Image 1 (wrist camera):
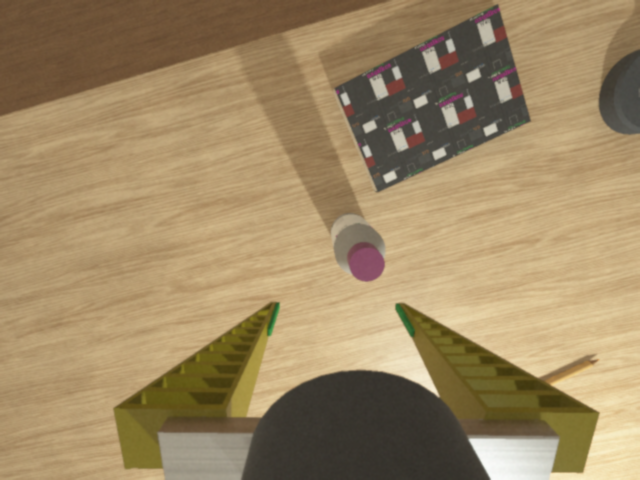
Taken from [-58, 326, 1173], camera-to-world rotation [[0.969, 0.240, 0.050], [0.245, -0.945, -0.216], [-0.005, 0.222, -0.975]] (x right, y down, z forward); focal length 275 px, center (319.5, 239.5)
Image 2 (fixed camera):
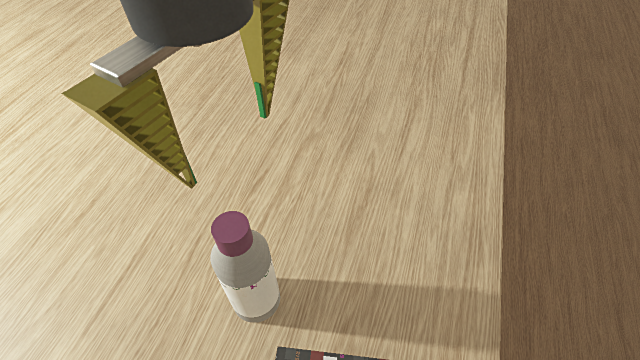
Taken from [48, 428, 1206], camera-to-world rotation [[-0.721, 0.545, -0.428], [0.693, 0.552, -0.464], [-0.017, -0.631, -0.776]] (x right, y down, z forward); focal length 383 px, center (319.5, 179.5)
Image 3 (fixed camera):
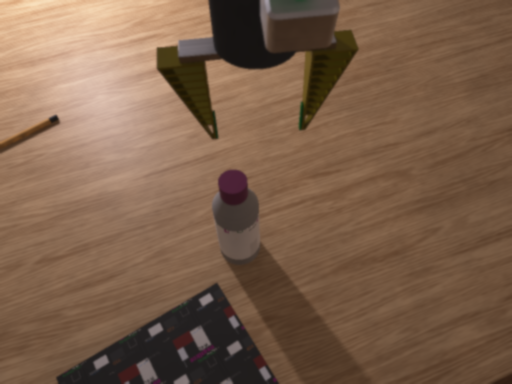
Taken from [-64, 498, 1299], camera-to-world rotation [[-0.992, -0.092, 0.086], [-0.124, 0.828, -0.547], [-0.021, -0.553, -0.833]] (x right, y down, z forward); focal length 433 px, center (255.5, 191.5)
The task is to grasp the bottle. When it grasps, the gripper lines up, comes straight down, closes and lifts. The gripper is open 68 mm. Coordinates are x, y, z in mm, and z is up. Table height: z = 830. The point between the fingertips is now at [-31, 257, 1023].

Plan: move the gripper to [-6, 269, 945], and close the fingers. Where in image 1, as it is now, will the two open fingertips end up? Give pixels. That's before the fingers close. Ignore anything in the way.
[324, 258] and [403, 258]

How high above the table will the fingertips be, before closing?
115 mm

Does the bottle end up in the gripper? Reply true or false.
true
